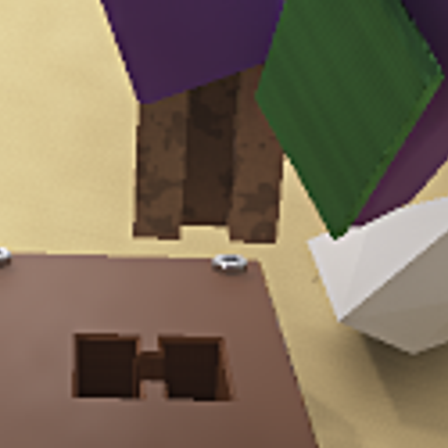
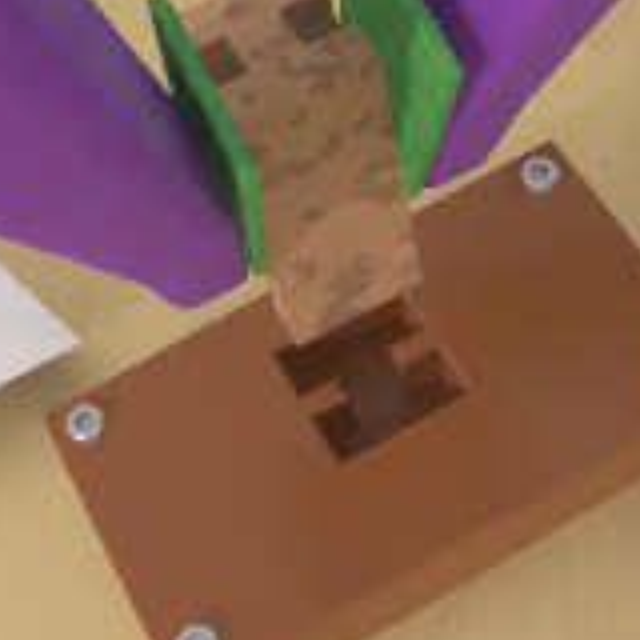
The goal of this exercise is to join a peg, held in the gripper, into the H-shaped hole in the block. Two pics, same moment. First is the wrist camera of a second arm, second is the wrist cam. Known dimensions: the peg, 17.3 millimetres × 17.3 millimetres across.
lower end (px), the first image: (202, 218)
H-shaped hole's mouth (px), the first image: (151, 365)
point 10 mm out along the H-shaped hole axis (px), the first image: (155, 294)
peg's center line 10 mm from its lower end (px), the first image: (207, 139)
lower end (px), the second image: (329, 263)
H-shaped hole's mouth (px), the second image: (369, 369)
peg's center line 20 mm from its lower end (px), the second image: (303, 172)
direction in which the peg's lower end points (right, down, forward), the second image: [0.13, 0.45, 0.88]
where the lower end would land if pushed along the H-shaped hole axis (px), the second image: (352, 339)
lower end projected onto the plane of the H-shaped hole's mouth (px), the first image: (192, 367)
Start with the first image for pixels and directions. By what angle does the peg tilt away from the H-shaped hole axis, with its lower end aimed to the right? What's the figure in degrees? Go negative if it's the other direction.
0
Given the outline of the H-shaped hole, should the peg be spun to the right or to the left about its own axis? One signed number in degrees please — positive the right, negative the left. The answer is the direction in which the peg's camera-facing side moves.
+2
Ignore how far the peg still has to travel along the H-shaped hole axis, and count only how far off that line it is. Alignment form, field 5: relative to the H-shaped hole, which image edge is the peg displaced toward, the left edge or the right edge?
Right edge
